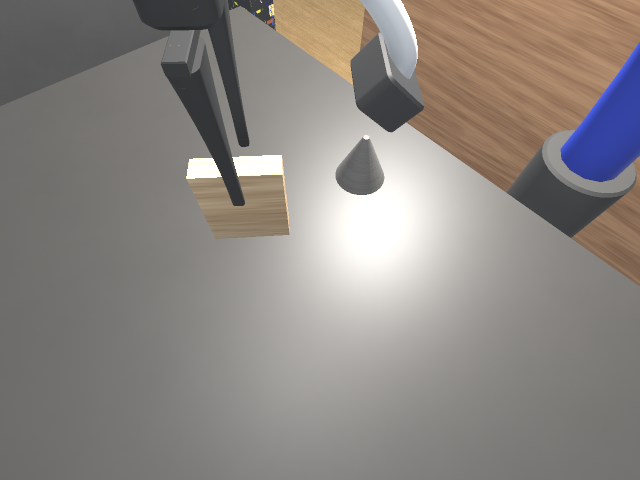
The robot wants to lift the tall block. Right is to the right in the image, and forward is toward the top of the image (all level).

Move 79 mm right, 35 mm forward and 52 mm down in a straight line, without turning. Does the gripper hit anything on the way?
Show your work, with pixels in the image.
Path of the gripper's tip: (242, 172) to (341, 181)
Height above the table: 78 mm to 27 mm
Nothing is in the way.
Answer: No
